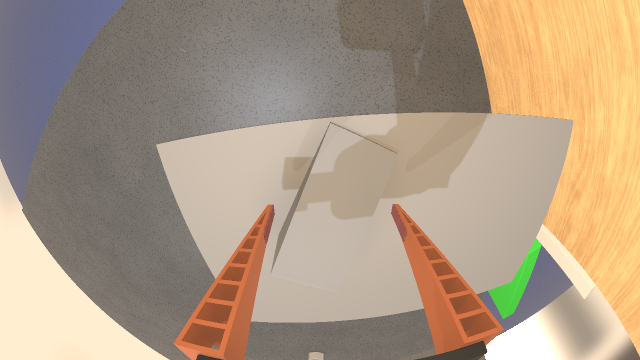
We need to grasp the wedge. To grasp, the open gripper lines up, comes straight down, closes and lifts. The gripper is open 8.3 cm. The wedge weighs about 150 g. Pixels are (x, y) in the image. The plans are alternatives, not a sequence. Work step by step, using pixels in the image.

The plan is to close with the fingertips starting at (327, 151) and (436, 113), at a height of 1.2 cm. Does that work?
Way in: a finger hits the wedge at (323, 158).
Answer: No.

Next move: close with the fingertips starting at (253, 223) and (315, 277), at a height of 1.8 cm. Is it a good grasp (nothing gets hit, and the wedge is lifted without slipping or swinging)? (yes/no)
Way in: clear.
The fingers overlap it by 3.0 cm from their tips.
They meet a corner or a slope.
That's too steep for friction to hold.
Answer: no
